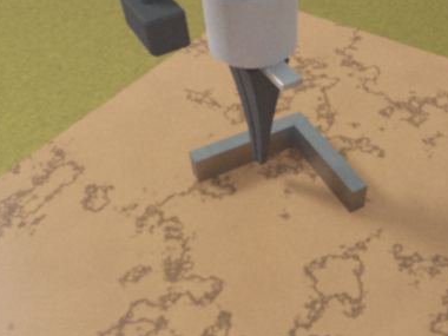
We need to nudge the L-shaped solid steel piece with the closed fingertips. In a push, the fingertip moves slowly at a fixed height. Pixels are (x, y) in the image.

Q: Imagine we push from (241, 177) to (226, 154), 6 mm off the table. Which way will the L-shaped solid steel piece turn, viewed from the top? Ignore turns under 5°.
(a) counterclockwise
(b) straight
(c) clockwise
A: c
